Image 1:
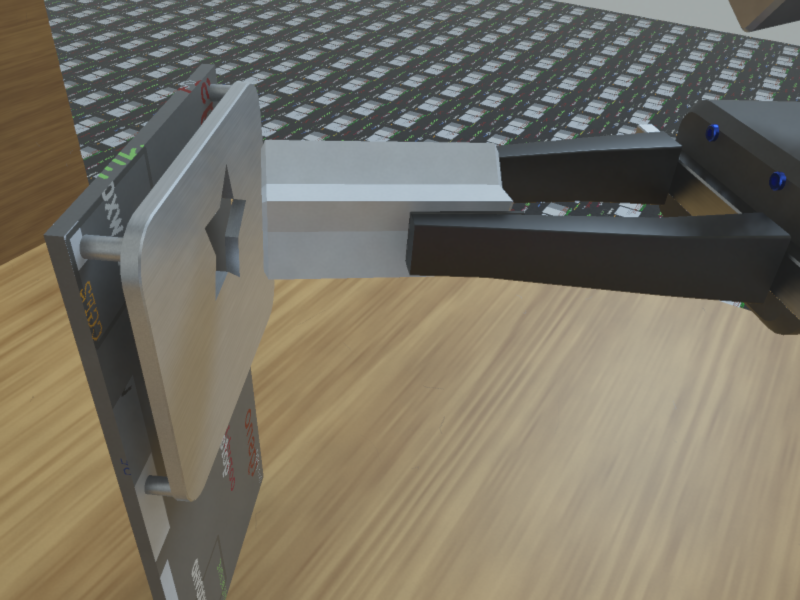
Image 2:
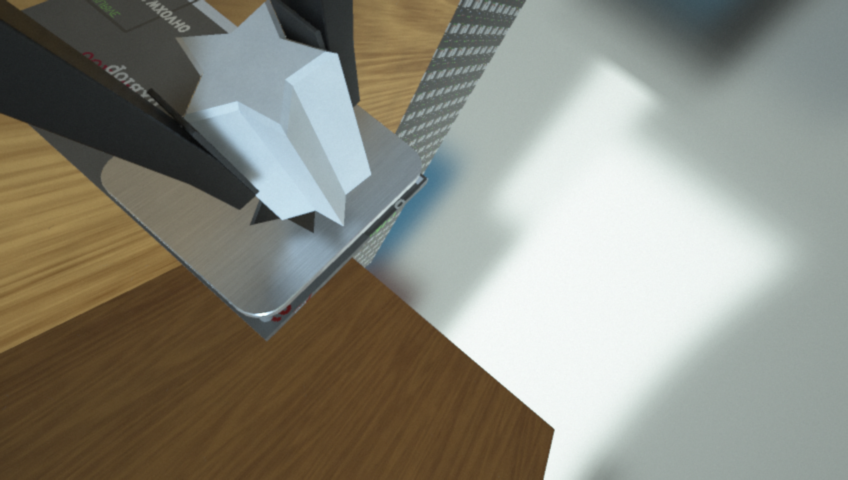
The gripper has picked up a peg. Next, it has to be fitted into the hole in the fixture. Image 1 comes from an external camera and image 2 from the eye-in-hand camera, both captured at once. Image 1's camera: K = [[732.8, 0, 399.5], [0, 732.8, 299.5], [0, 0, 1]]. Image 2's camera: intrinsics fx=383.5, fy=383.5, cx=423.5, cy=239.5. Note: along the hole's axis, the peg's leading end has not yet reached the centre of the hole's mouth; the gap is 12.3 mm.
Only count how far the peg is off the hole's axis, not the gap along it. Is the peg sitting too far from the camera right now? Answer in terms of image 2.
No
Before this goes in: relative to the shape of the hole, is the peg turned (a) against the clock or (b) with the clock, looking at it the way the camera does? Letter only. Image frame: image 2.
b
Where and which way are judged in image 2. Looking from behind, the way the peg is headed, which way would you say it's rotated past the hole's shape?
Clockwise.
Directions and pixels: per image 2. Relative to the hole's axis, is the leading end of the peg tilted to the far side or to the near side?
far side
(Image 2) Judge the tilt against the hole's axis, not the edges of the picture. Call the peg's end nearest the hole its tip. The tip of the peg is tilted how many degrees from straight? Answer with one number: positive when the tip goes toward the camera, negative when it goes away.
-6.7°
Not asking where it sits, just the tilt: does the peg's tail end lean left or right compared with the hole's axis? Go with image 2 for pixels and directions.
left
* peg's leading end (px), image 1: [262, 213]
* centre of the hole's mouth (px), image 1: [227, 234]
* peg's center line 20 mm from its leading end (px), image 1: [338, 212]
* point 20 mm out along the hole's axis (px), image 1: [298, 240]
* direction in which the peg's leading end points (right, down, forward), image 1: [-0.98, 0.02, -0.17]
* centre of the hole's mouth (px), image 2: [289, 193]
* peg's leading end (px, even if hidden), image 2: [321, 185]
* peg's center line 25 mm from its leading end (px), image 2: [301, 152]
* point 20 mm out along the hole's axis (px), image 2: [284, 163]
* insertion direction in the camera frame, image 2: [-0.21, 0.41, 0.89]
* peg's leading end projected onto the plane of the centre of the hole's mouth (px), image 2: [322, 201]
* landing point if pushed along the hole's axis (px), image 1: [216, 209]
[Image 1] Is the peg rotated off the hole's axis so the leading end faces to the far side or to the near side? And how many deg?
13.8° to the near side
